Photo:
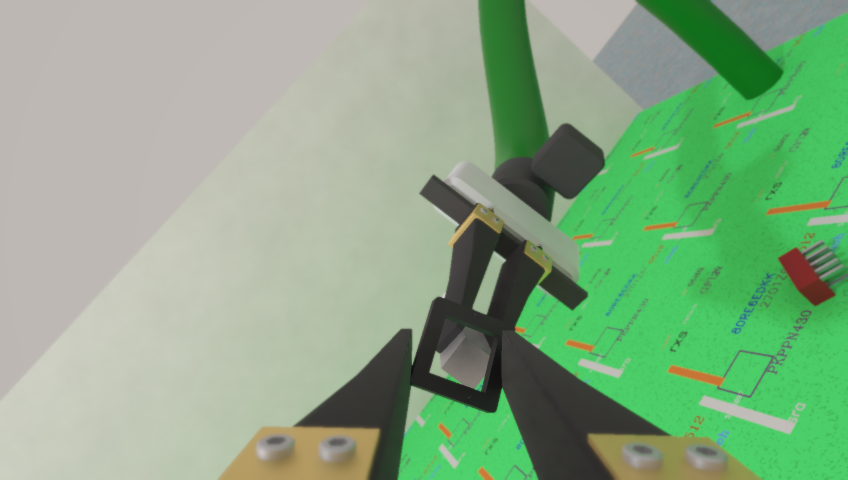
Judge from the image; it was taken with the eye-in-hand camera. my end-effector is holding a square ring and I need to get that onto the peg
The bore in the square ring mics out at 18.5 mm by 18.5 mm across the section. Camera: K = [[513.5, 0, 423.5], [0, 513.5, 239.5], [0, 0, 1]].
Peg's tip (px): (468, 364)
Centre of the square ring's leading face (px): (461, 355)
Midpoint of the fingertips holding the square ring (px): (456, 356)
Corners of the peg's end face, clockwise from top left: (465, 337), (496, 361), (472, 392), (441, 368)
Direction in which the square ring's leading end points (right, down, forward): [-0.28, 0.33, 0.90]
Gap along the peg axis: 17 mm
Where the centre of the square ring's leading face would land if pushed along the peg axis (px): (457, 341)
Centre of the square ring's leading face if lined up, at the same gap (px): (473, 380)
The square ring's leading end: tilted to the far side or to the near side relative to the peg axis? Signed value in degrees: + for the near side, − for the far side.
-18
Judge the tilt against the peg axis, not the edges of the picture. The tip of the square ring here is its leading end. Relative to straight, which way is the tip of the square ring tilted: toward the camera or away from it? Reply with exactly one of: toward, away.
away
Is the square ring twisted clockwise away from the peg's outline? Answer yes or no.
No
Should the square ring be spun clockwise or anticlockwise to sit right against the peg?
clockwise
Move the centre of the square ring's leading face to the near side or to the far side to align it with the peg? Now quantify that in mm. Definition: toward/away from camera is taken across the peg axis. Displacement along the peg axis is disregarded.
Far side, 9 mm
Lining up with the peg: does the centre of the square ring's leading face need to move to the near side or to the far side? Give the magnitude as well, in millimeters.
Far side, 9 mm
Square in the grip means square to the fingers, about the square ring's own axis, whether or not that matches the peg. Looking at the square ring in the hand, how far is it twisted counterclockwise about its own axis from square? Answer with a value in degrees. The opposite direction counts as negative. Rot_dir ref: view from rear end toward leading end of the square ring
-16
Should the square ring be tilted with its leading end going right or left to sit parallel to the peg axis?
Right
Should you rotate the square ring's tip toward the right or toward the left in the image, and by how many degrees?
Toward the right, 22°
